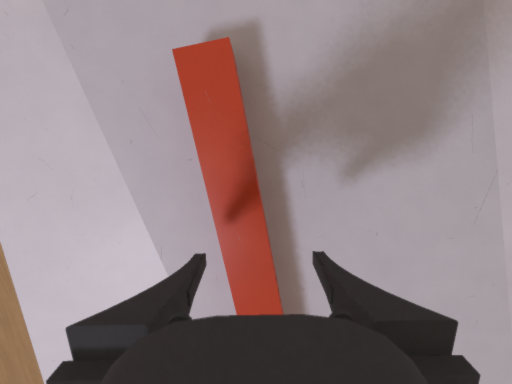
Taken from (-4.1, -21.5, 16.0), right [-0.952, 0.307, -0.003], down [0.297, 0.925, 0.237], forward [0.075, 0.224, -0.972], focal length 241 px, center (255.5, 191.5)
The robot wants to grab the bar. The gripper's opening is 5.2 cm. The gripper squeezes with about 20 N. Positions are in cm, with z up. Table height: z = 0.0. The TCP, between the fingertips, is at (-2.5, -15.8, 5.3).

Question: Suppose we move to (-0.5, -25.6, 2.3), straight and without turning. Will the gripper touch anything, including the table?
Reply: Yes.
